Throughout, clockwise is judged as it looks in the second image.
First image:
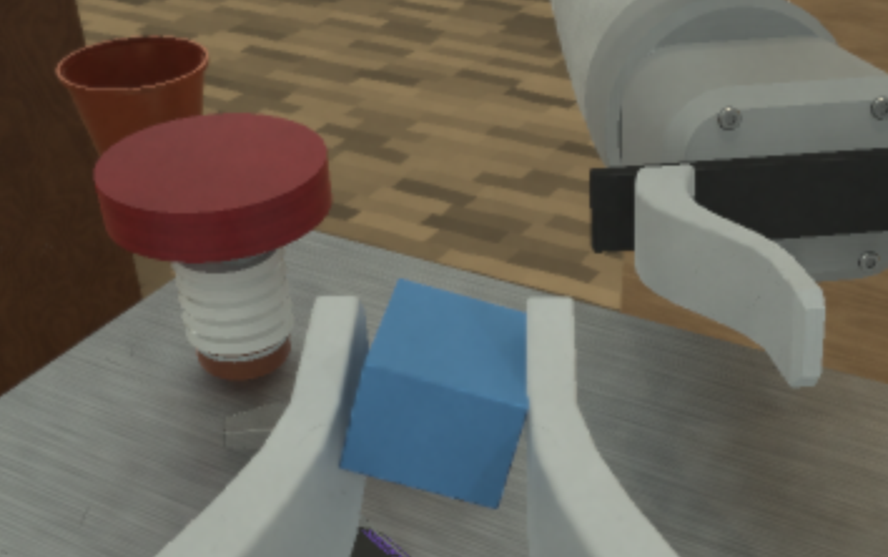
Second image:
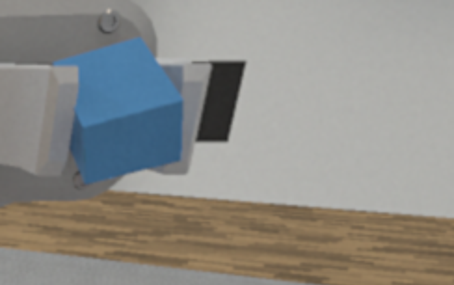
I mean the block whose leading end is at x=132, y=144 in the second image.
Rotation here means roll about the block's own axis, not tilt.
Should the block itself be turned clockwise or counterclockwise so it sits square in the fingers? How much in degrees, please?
Clockwise, 16 deg
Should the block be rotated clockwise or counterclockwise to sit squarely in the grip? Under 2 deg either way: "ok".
Clockwise
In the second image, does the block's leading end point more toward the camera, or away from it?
Toward
